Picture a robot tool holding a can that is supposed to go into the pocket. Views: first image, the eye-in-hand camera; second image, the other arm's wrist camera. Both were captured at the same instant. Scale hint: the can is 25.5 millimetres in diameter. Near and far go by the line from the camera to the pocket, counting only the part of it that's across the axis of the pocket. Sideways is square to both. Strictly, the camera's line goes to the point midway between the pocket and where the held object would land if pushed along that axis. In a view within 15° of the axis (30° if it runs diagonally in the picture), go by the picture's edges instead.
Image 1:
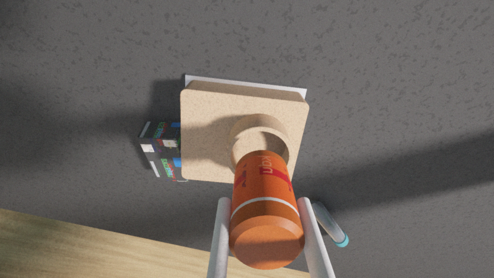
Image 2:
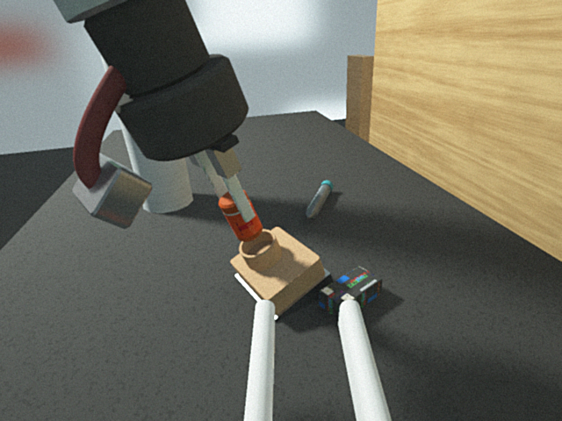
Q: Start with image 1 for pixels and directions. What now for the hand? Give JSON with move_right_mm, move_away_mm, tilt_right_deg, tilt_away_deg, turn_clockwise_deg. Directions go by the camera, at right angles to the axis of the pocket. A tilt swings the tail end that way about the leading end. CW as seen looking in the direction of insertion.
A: {"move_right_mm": 0.0, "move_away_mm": 1.5, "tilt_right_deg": 0, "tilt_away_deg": 0, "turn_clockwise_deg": 0}
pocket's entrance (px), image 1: x=259, y=157
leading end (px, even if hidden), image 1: x=260, y=170
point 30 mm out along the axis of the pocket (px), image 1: x=263, y=194
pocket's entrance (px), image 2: x=257, y=242
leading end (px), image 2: x=250, y=233
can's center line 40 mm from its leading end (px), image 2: x=233, y=200
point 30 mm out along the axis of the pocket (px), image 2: x=245, y=219
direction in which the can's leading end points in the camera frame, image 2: [0.31, 0.75, 0.59]
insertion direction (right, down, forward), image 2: [0.32, 0.75, 0.58]
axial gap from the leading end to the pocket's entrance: 13.9 mm
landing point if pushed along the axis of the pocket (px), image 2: x=256, y=243
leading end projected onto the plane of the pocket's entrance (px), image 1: x=259, y=155
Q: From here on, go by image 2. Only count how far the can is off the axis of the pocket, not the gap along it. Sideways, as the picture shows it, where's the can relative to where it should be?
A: Too far left
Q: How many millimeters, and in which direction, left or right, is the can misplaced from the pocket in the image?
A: 1.3 mm, left
